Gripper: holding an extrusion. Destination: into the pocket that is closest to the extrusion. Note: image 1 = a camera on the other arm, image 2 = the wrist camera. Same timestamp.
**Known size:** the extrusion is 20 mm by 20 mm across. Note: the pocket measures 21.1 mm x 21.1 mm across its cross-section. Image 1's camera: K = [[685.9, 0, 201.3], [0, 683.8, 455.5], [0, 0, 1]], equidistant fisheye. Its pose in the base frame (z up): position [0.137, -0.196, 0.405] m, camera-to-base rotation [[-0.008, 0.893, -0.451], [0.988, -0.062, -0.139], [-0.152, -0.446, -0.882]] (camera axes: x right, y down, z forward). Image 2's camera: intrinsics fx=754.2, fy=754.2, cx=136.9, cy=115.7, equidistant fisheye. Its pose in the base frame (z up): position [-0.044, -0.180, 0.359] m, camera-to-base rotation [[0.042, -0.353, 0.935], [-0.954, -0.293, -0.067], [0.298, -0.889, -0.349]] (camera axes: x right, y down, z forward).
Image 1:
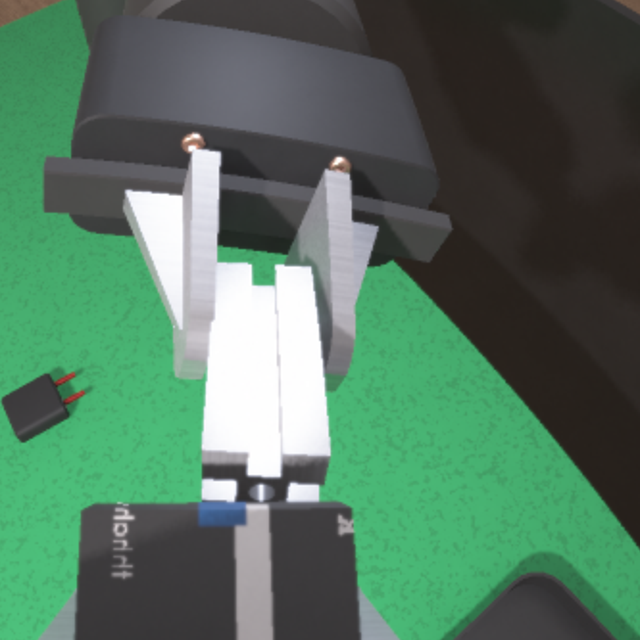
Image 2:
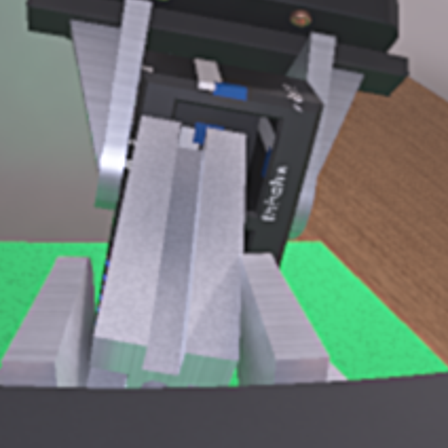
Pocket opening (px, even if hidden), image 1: (218, 530)
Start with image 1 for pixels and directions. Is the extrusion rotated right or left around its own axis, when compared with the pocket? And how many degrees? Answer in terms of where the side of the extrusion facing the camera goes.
Right, 1°
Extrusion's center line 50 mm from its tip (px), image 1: (261, 310)
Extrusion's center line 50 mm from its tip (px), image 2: (157, 372)
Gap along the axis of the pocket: 6.5 mm
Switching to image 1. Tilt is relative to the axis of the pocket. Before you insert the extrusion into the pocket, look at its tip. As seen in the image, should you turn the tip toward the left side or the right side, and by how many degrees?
The right side, 2 degrees
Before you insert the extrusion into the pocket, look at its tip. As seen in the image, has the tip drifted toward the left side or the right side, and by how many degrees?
The left side, 2 degrees
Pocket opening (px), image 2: (218, 160)
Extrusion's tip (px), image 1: (262, 492)
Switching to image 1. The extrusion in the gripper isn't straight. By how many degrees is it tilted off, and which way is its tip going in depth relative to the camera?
18°, tip toward the camera
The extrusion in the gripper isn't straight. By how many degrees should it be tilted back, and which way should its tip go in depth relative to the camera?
18°, tip away from the camera
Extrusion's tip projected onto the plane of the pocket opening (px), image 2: (184, 154)
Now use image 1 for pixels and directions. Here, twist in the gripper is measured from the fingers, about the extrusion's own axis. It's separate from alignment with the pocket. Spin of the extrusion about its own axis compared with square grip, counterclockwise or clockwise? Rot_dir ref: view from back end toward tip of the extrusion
Clockwise
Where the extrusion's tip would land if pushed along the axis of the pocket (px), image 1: (263, 530)
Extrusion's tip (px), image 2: (185, 166)
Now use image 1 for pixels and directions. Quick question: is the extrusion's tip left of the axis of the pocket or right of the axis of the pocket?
Right
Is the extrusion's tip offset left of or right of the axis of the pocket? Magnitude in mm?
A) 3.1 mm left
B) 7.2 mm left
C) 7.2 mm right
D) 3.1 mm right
C
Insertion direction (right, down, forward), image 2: [0.03, -0.31, 0.95]
